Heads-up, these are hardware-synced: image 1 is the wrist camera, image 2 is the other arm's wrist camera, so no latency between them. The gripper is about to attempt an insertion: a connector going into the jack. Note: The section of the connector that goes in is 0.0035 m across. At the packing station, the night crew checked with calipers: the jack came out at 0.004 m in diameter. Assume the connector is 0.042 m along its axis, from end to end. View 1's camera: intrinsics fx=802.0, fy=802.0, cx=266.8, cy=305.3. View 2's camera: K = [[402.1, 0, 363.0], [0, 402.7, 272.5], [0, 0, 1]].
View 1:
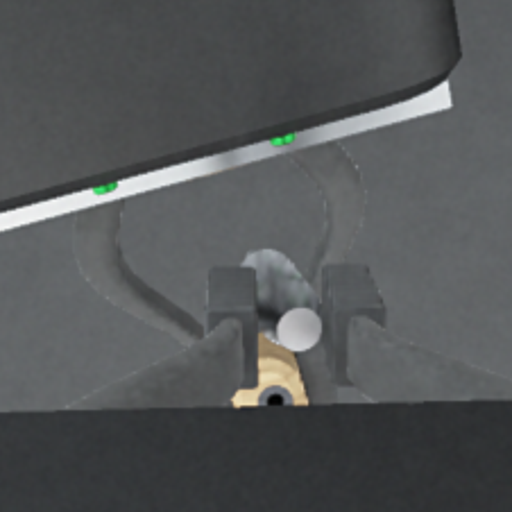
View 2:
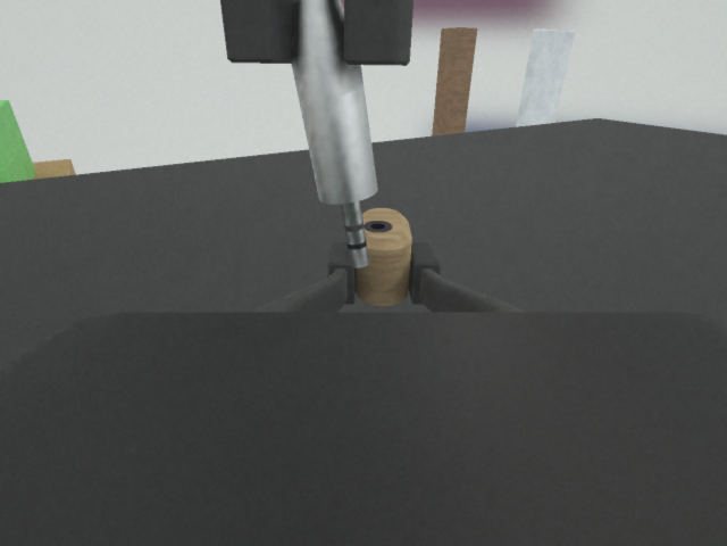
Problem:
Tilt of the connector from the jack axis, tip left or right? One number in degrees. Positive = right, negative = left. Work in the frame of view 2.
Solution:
8

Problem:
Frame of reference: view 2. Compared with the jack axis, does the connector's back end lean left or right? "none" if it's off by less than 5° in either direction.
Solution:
left

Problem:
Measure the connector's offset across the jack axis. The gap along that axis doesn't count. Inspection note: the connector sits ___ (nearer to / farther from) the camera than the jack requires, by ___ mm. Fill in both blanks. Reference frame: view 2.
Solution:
Nearer to, 33.8 mm

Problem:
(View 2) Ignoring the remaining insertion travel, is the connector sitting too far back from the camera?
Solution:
No.

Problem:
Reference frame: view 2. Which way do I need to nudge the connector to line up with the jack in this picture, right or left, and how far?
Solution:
Right, 3.7 mm

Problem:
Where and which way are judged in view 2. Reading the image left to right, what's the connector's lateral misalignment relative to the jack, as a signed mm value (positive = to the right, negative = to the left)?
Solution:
-3.7 mm

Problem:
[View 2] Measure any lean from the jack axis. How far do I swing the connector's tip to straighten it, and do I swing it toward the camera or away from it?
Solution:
3°, away from the camera

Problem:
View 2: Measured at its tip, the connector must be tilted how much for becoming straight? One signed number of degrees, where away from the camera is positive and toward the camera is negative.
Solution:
+3°
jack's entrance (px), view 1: (275, 401)
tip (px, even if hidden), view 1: (253, 257)
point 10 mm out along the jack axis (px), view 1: (277, 422)
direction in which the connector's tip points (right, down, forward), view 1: [-0.17, -0.31, 0.94]
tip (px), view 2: (360, 265)
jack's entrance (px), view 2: (377, 226)
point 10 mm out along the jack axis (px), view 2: (378, 190)
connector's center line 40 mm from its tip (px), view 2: (318, 15)
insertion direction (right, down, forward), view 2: [0.00, 0.86, 0.52]
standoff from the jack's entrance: 7.3 mm
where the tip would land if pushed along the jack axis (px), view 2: (360, 298)
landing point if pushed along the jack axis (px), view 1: (253, 248)

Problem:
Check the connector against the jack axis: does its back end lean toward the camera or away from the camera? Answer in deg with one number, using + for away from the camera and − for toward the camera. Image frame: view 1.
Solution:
1

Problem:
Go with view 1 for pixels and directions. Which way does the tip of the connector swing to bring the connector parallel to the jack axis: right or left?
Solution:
right

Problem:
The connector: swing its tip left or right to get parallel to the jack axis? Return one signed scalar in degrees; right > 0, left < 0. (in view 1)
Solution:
9
